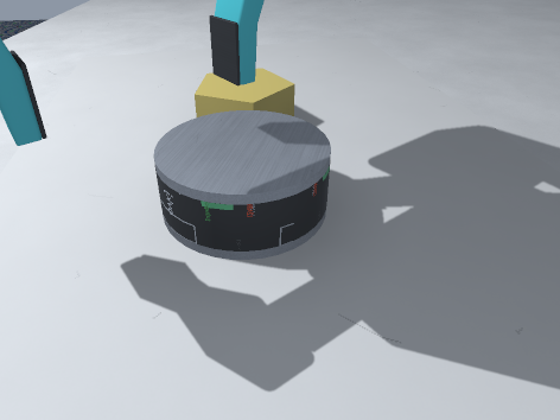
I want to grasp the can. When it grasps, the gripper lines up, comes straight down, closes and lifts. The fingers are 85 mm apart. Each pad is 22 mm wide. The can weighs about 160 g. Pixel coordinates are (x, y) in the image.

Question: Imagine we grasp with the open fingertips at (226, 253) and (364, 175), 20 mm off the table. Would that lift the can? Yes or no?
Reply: No
